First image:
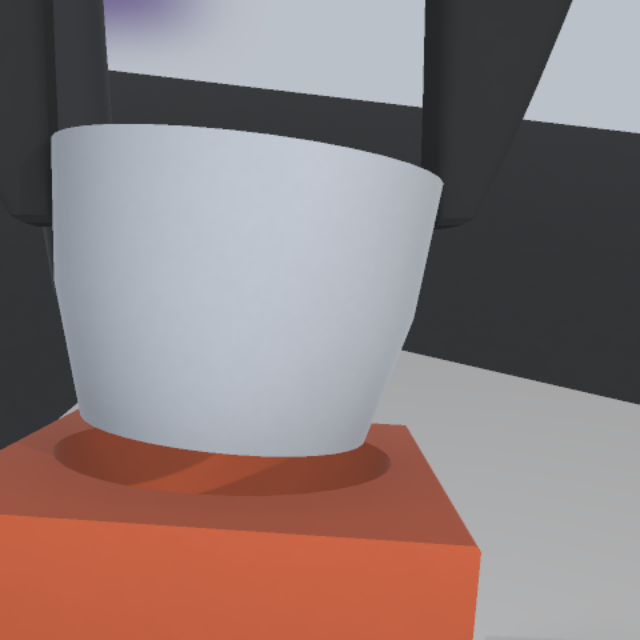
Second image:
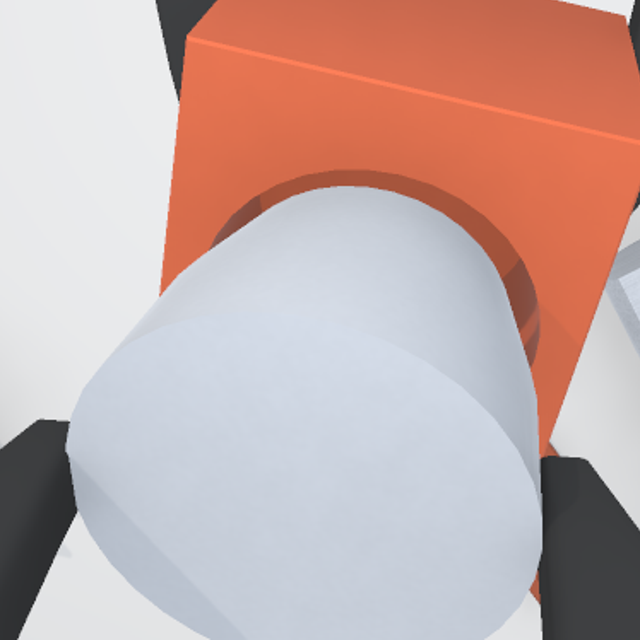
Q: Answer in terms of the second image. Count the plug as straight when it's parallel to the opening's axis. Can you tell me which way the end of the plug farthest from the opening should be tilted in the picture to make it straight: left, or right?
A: Right
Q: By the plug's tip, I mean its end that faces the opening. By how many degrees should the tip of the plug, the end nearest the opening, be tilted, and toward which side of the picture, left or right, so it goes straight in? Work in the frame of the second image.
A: 3° to the left
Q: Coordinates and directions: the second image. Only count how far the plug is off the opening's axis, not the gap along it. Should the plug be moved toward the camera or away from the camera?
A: away from the camera
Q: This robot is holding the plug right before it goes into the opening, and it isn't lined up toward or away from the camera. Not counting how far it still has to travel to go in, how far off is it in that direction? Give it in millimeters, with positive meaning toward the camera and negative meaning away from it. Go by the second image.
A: +3.6 mm
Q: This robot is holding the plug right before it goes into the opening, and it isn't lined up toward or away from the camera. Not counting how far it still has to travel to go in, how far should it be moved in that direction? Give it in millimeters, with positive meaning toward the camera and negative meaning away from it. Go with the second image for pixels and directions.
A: -3.6 mm
